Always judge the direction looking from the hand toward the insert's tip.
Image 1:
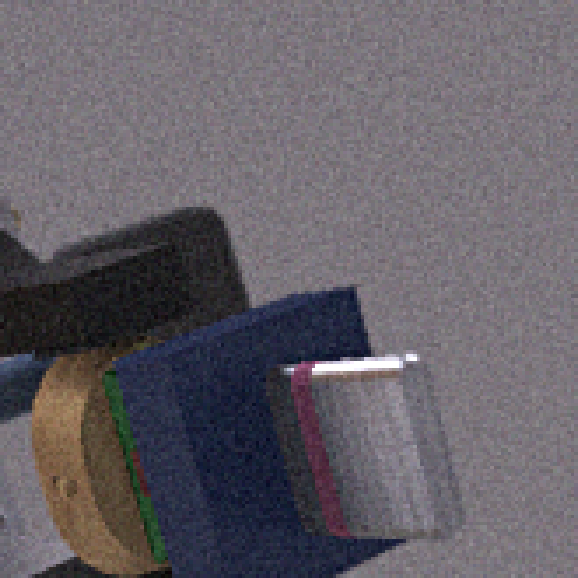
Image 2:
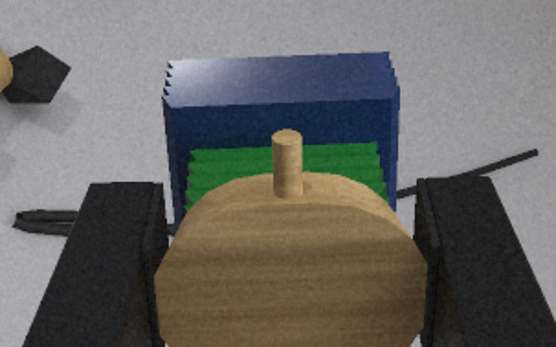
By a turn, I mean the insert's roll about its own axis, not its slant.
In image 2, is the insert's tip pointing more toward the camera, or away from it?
Away
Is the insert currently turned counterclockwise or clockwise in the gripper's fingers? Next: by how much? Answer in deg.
0 deg
